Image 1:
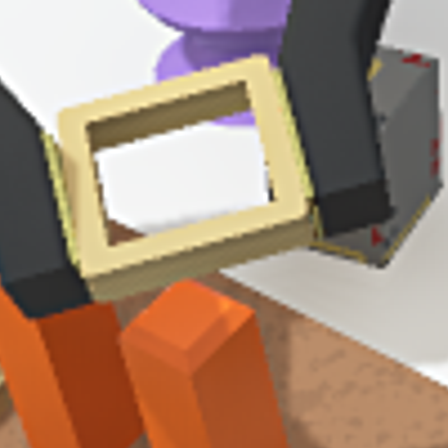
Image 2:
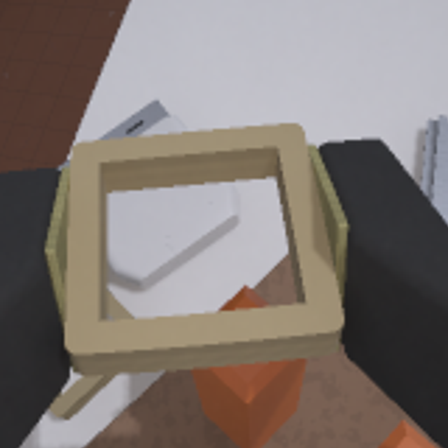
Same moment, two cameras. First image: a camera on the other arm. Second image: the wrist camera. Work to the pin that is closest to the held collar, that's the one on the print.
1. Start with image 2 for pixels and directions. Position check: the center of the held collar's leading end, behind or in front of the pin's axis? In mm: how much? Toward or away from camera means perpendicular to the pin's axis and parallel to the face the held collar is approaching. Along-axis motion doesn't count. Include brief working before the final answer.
Image 2: leading end at [197, 256], pin at [246, 338]
Image 1: leading end at [188, 190], pin at [183, 314]
Let g be the gap along the axis, d the offset away from image 2's camera, and s the offset to the right in image 2
s ≈ -5.2 mm
In image 2 it looks 10.4 mm out along the axis: 0.33 g + 0.94 d + 0.07 s = 10.4
In image 1 it looks 15.8 mm out along the axis: 0.7 g - 0.71 d + 0.03 s = 15.8
Solving: g = 25.4 mm, d = 2.5 mm
So: 2.5 mm behind
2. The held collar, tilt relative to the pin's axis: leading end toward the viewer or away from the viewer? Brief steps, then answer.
If it were straight, the held collar would be seen about 26° from end-on
It's seen about 32° from end-on
Its rear end leans 32 - 26 = 6° away from the viewer, so its leading end points toward the viewer
So: Toward
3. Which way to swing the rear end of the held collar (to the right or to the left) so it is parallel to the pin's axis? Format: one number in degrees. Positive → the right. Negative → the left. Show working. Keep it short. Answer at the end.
Leading end at [197, 256]
10 mm back along its center line: [193, 209]
If it were straight, that would be at [190, 217]
The difference has a component of 4.0 px to the right
At about 8.96 px/mm, that's 4.0 / 8.96 = 0.4 mm
Its rear end leans asin(0.4 / 10) = 2° that way, so its leading end points to the left
So: -2
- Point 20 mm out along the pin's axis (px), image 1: [155, 215]
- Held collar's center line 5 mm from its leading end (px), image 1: [180, 167]
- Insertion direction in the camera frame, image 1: [0.10, 0.75, 0.65]
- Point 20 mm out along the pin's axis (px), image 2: [243, 286]
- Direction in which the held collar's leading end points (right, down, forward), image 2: [0.08, 0.60, 0.79]
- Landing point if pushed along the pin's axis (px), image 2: [211, 327]
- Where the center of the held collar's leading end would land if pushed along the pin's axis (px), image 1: [221, 316]
